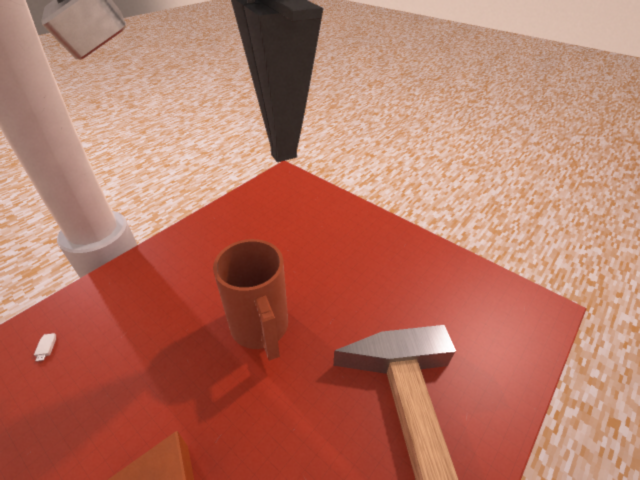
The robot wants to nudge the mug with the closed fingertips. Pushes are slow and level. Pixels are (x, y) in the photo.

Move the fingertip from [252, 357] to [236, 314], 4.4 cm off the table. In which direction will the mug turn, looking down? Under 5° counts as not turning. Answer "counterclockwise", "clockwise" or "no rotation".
clockwise
